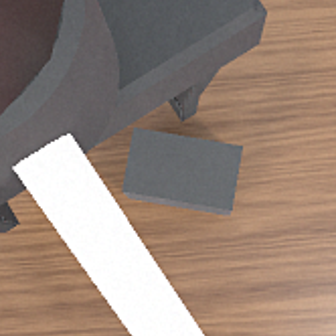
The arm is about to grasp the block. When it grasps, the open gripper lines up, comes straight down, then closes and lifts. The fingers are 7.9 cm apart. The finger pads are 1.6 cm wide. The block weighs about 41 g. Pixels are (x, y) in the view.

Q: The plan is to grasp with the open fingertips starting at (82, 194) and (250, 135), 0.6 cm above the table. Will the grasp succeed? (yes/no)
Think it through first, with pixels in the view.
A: Way in: clear.
The fingers overlap it by 3.2 cm from their tips.
Width at the pads: 5.1 cm
Once gripped, the pads press on it about 15° from head-on.
Weight: about 41 g
Center of mass: (183, 173), 0.8 cm horizontally from the middle of where it's gripped
The pads can hold that.
Answer: yes
